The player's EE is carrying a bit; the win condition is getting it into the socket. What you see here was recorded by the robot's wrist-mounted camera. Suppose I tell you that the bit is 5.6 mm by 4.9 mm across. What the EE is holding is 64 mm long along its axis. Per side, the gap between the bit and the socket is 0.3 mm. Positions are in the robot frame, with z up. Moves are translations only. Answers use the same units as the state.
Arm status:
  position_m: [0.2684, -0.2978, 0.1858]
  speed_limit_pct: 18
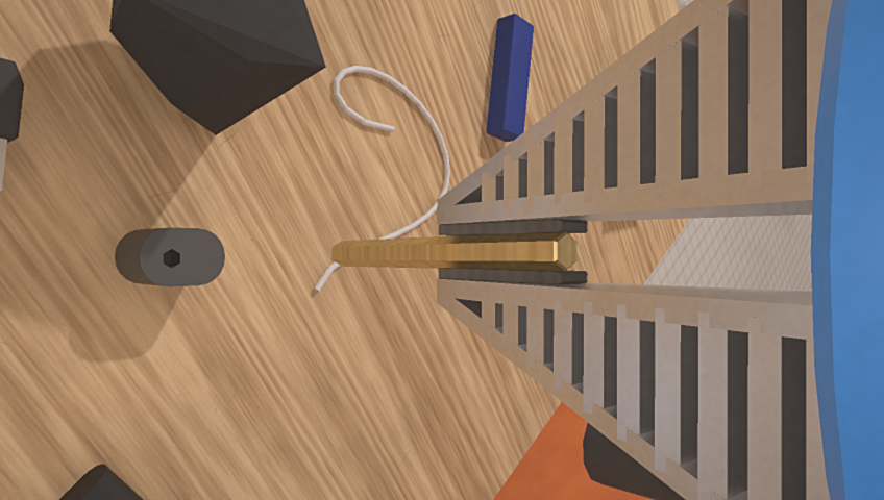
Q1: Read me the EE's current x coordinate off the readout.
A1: 0.2684
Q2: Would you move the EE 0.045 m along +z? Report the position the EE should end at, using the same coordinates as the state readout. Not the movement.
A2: [0.2684, -0.2978, 0.2308]
